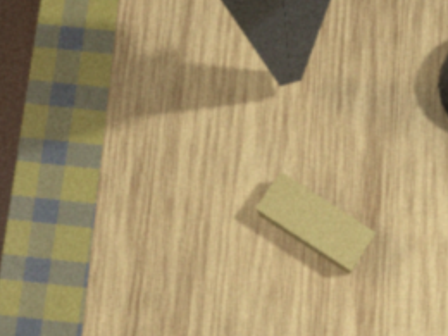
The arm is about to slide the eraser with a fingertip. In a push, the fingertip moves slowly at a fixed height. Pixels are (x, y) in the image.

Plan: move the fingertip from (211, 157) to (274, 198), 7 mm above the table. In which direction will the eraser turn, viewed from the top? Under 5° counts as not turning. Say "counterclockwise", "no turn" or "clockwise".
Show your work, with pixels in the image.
In the image, it goes mostly right.
The center of mass is at (315, 224).
The push's line passes through the center of mass.
Pushing right, through the center of mass, slides it with almost no turn.
Answer: no turn
